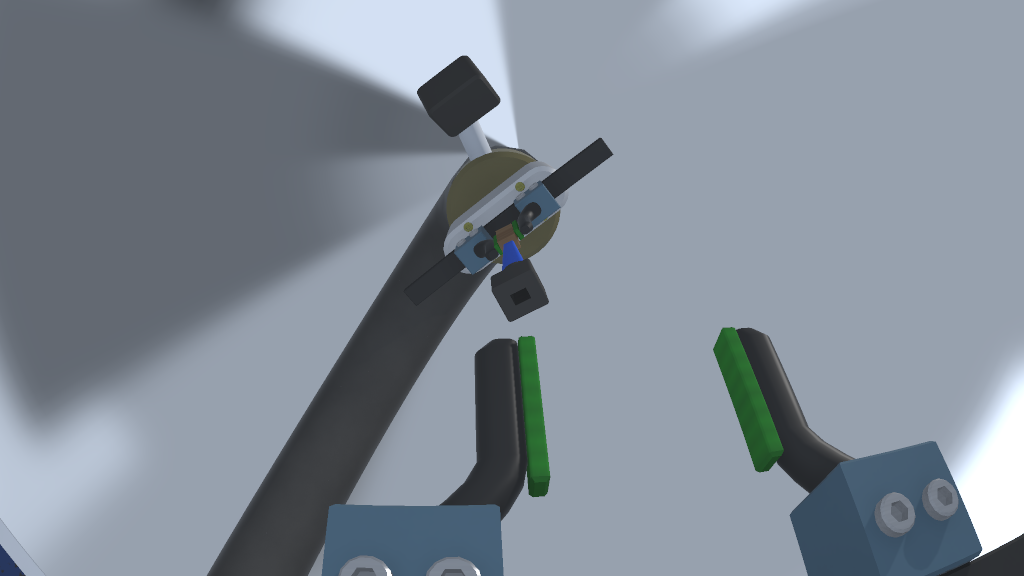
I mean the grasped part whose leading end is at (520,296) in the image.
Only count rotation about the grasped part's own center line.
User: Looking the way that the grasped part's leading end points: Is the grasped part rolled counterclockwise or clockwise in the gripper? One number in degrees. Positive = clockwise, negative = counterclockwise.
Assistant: -11.0

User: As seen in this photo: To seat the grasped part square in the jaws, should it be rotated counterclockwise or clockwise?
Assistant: Counterclockwise

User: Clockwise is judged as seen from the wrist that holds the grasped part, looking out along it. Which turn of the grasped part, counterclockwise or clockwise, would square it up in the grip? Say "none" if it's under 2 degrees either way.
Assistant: Clockwise
